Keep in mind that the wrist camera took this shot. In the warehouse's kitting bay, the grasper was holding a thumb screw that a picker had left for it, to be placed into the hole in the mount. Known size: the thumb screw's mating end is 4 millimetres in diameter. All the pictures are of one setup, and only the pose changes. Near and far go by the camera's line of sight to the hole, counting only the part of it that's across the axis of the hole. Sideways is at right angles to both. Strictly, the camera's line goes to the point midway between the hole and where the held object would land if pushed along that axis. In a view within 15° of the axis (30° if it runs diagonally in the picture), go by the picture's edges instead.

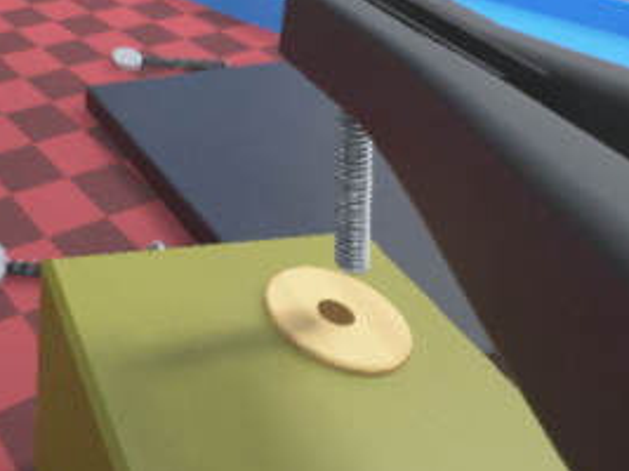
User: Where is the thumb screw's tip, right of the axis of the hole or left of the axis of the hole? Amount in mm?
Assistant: 1 mm right

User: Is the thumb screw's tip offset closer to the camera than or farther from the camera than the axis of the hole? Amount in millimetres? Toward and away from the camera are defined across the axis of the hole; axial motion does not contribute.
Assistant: 1 mm farther

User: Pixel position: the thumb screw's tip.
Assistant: [351, 264]

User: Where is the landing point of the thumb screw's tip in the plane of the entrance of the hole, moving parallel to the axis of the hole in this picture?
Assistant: [343, 308]

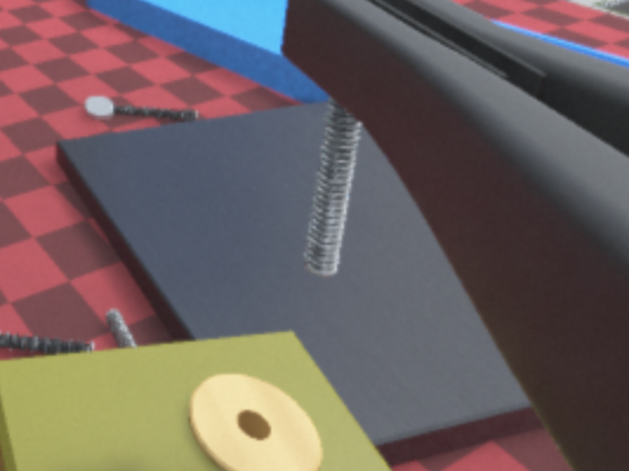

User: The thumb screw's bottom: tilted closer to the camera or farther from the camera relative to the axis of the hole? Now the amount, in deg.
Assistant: 0°

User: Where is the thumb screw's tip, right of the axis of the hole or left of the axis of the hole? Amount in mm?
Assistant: 5 mm right

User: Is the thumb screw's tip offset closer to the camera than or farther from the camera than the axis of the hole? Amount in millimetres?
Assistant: 3 mm farther

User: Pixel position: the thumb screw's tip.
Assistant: [319, 266]

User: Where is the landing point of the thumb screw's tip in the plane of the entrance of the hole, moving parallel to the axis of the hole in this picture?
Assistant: [294, 421]

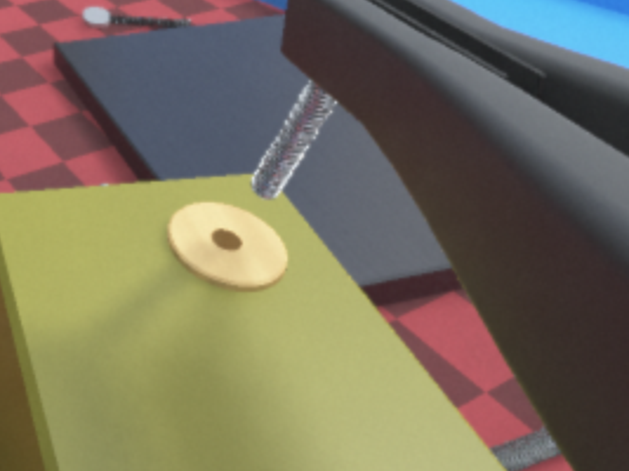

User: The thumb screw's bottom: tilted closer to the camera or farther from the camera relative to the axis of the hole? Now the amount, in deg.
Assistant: 19° farther

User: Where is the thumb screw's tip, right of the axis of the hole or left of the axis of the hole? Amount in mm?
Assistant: 4 mm right

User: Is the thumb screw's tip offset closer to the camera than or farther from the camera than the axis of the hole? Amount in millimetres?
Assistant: 3 mm farther

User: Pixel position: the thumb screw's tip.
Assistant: [263, 188]

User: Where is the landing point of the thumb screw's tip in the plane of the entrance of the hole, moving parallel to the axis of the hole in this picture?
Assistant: [255, 236]
